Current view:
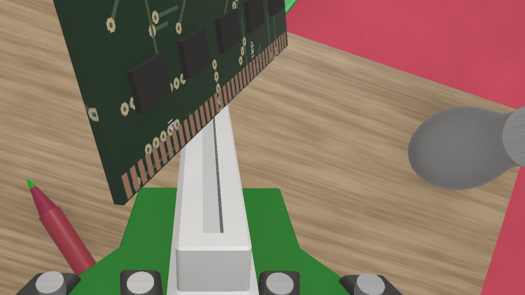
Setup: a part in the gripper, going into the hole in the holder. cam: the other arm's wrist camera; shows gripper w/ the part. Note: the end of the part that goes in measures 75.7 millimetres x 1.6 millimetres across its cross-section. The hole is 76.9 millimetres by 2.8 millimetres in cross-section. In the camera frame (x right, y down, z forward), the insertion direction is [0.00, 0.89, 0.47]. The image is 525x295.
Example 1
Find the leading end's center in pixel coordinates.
(227, 101)

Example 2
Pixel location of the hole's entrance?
(209, 132)

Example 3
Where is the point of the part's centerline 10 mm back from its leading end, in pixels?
(220, 50)

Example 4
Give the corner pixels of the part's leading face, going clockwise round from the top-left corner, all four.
(121, 199), (279, 48), (286, 48), (130, 200)

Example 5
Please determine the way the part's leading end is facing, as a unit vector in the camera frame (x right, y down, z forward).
[0.16, 0.85, 0.50]

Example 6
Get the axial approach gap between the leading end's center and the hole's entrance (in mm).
7.1

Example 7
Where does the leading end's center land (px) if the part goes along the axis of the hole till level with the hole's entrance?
(226, 136)

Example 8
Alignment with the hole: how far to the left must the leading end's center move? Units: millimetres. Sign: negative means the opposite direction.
3.5

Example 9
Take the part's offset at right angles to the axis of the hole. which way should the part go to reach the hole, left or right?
left

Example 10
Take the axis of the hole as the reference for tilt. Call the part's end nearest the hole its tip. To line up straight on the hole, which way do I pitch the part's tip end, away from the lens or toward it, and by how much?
Toward the lens, 3°

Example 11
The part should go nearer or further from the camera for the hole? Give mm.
Further, 2.0 mm.

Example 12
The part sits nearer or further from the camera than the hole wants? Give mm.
Nearer, 2.0 mm.

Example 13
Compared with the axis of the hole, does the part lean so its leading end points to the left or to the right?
Right

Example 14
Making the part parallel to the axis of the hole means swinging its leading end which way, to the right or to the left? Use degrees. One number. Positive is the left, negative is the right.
9

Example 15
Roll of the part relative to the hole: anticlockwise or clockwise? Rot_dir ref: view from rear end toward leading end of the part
Clockwise

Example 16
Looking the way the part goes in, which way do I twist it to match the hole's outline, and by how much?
Counterclockwise, 26°

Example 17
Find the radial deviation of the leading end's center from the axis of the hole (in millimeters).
4.1
